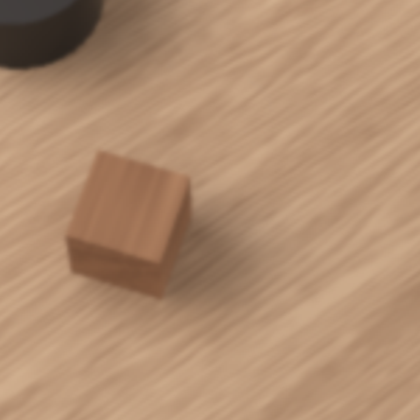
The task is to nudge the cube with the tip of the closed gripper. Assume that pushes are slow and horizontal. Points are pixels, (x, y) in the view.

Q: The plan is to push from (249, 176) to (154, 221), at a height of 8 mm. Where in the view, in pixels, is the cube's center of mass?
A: (130, 225)

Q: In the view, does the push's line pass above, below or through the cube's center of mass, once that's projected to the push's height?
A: Through it

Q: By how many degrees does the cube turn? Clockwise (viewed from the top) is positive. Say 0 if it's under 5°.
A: 0
